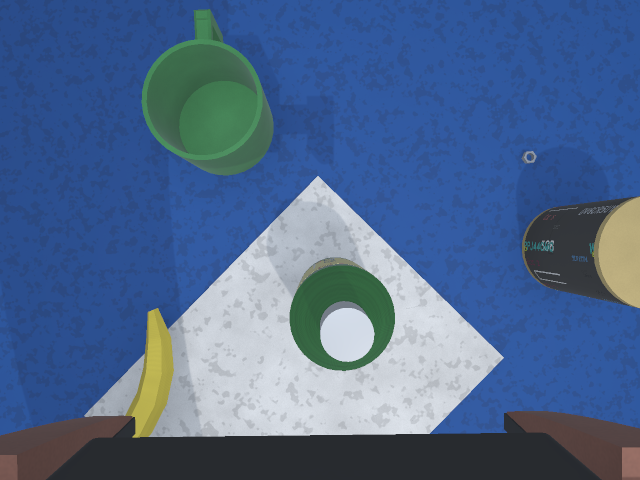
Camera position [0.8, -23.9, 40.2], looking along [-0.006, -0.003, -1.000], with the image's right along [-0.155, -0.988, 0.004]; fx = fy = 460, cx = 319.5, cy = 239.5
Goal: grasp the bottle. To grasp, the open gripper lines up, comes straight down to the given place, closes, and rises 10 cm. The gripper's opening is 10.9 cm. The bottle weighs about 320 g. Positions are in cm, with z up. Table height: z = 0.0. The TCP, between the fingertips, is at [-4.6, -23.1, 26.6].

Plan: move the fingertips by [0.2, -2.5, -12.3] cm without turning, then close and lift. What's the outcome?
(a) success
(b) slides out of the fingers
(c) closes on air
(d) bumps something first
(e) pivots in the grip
a

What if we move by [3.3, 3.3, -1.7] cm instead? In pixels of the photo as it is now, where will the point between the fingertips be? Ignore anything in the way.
[204, 319]
